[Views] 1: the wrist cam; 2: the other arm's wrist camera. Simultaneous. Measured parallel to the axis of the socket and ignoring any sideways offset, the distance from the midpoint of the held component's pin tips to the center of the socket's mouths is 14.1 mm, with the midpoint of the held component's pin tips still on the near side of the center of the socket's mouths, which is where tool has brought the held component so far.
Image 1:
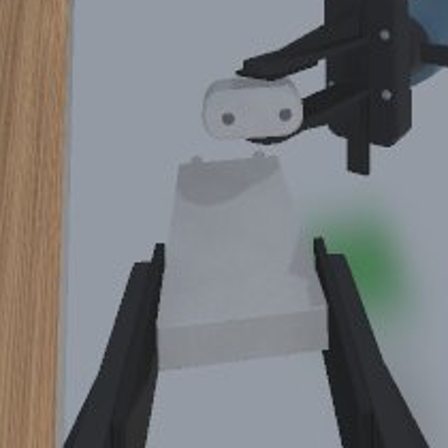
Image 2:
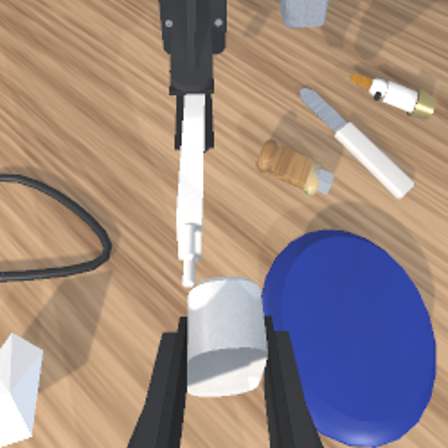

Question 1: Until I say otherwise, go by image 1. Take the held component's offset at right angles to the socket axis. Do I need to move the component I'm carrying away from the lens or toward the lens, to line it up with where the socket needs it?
I need to move it toward the lens.
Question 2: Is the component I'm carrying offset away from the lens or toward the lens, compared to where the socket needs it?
It's offset away from the lens.
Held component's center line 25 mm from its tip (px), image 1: (231, 193)
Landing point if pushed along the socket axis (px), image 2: (187, 321)
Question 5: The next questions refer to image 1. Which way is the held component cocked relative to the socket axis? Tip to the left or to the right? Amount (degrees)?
3° left
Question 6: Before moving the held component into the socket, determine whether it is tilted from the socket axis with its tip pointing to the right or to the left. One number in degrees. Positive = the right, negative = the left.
-3
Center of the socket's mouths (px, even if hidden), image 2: (218, 303)
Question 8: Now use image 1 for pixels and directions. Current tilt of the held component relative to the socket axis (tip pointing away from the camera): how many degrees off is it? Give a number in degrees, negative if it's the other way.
2
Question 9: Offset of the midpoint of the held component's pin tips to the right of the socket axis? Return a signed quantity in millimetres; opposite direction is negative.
-11.5
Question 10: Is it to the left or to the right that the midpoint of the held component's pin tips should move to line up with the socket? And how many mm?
11.5 mm right
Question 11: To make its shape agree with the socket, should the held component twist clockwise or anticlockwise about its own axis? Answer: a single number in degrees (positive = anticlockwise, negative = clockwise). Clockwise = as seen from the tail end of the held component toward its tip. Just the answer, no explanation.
1
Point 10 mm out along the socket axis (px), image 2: (216, 267)
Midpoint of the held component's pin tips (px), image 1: (227, 158)
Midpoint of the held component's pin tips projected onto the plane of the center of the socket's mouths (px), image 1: (228, 141)
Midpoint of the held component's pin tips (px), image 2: (188, 272)
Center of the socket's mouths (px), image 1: (256, 116)
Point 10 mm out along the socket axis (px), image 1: (258, 127)
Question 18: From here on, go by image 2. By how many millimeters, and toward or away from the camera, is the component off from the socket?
11.4 mm away from the camera.
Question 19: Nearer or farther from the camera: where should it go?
nearer
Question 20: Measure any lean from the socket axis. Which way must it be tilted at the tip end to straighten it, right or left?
right
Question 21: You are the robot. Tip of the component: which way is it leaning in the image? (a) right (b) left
b
